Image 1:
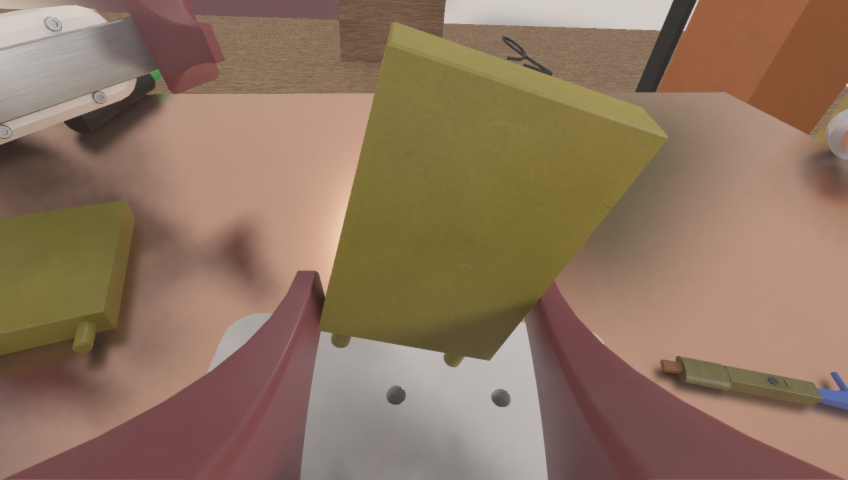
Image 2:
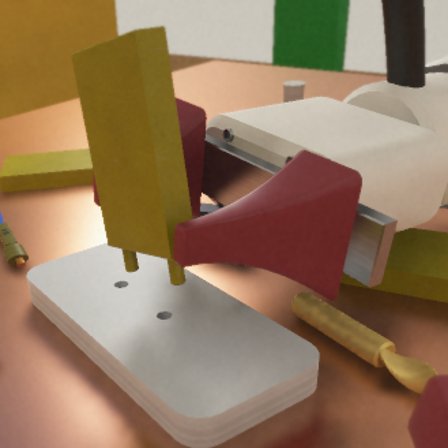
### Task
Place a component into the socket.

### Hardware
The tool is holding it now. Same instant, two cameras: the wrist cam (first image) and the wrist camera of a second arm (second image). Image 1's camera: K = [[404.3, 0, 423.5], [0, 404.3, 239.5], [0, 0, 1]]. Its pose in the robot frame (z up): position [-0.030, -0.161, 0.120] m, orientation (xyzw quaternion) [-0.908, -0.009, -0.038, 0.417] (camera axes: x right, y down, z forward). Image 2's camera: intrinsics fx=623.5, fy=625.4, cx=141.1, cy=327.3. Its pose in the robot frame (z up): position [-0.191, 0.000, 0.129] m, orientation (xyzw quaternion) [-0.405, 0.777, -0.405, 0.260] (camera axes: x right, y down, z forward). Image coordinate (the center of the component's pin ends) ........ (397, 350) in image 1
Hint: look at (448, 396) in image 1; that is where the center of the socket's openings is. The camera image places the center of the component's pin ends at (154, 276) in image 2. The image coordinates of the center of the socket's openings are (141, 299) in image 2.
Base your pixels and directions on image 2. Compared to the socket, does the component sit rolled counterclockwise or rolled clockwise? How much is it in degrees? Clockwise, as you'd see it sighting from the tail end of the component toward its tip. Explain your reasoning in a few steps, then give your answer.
Across its tip, its midline runs from (148, 278) to (159, 275)
Matched to the socket, that would run from (148, 278) to (159, 275)
So it's rolled about 0°
So: 0 degrees
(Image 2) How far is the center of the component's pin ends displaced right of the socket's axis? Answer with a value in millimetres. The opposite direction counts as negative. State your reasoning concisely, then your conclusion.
Tip at (154, 276), socket at (141, 299)
Gap along the axis ≈ 16.8 mm
Pushed straight in, it lands at (157, 318)
Its miss has a component of 13.8 px right
Scale that way ≈ 2.72 px/mm
Offset = 13.8 / 2.72 = 5.1 mm
So: 5.1
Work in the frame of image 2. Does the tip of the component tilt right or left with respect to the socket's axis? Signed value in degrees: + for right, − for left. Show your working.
Tip at (154, 276)
50 mm back along its center line: (128, 125)
If it were straight, that would be at (143, 129)
The difference has a component of 14.5 px left
At about 3.24 px/mm, that's 14.5 / 3.24 = 4.5 mm
Its tail end leans asin(4.5 / 50) = 5° that way, so its tip points right
So: 5
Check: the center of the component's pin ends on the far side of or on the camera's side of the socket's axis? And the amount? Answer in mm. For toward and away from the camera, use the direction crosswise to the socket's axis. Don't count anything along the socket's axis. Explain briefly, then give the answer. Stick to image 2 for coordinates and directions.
Image 2: tip at (154, 276), socket at (141, 299)
Image 1: tip at (397, 350), socket at (448, 396)
Let g be the gap along the axis, d the offset away from image 2's camera, and s the offset to the right in image 2
s ≈ 5.1 mm
In image 2 it looks 7.2 mm out along the axis: 0.87 g + 0.5 d - 0.01 s = 7.2
In image 1 it looks -15.7 mm across the axis (right is positive): 0.96 d - 0.26 s = -15.7
Solving: g = 16.9 mm, d = -15.0 mm
So: Camera's side, 15.0 mm
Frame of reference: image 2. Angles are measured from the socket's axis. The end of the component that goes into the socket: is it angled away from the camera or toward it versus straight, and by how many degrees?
Toward the camera, 13°
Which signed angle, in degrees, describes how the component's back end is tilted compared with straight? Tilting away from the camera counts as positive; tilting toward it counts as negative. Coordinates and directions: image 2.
+13°
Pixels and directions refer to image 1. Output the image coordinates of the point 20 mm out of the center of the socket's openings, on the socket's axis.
(457, 356)
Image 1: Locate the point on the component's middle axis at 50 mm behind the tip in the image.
(468, 207)
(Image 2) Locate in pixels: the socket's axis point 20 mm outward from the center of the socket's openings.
(137, 250)
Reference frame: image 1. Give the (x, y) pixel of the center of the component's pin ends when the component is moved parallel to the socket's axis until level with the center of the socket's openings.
(395, 384)
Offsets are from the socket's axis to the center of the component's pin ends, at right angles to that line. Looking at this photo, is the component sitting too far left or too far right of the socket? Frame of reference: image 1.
It's sitting too far left.
